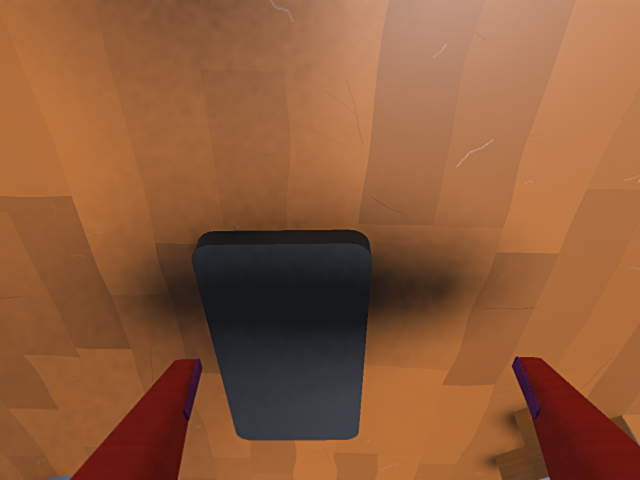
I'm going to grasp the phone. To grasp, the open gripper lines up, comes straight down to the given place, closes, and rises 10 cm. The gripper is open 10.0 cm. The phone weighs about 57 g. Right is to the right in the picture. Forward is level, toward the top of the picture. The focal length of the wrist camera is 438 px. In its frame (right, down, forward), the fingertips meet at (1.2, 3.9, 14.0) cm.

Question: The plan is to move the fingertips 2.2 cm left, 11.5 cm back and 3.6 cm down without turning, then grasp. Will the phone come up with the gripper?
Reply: No.

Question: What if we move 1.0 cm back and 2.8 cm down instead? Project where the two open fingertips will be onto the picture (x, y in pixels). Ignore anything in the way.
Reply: (221, 318) and (481, 316)

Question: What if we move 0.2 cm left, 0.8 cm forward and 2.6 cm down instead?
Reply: (209, 287) and (488, 285)

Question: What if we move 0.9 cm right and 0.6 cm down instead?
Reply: (232, 347) and (533, 345)

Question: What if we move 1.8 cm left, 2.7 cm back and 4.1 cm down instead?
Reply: (190, 322) and (421, 320)
